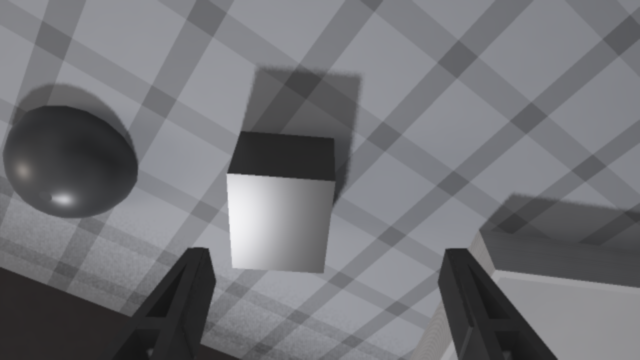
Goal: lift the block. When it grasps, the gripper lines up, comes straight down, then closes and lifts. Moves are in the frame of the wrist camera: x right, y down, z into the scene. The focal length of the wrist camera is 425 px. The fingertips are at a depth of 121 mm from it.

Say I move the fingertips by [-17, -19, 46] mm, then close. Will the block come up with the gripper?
No.

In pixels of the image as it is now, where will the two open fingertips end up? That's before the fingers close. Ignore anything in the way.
[199, 193] and [363, 193]
